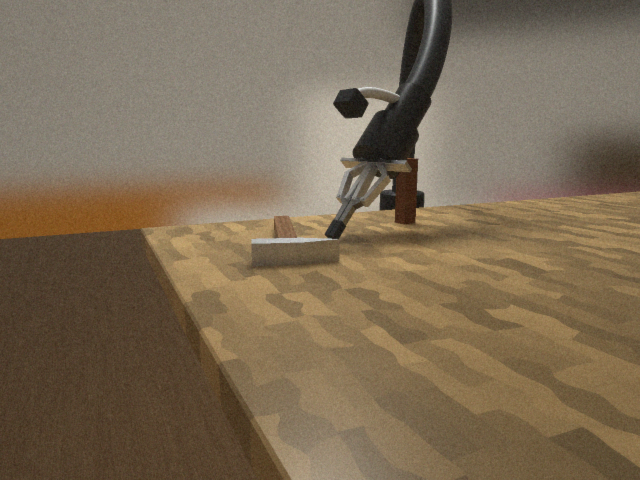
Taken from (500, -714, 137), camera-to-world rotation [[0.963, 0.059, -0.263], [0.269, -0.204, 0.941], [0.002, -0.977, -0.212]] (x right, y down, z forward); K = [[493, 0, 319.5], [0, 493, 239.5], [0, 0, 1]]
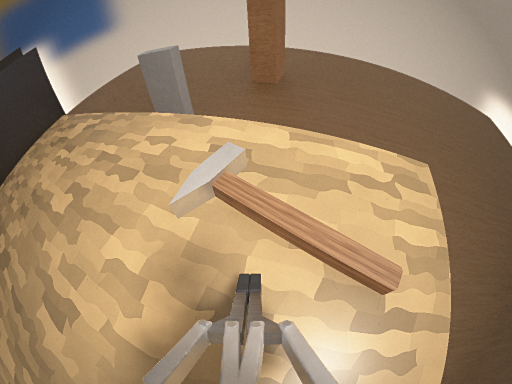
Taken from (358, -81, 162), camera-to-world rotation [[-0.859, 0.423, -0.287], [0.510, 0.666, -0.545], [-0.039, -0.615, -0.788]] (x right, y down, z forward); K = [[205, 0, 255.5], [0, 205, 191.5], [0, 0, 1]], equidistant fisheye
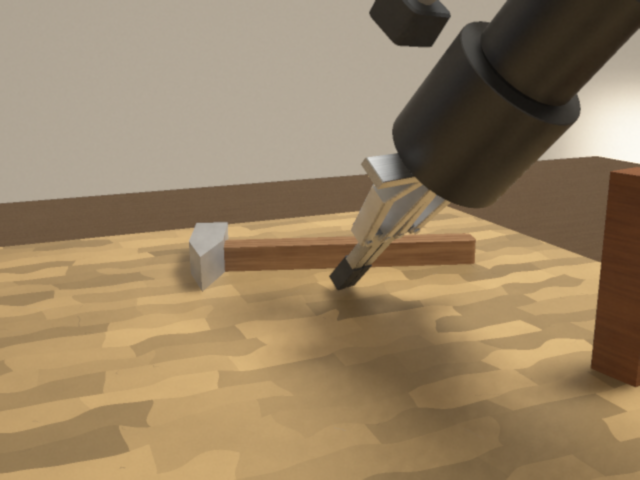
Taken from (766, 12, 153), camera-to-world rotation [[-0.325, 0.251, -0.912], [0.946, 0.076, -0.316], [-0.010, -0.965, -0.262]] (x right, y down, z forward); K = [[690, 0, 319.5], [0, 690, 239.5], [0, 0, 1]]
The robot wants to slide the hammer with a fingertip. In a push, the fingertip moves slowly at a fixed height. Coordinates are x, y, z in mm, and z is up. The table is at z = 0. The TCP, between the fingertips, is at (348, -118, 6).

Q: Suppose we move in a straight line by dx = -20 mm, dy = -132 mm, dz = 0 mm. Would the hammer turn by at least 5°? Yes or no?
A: Yes
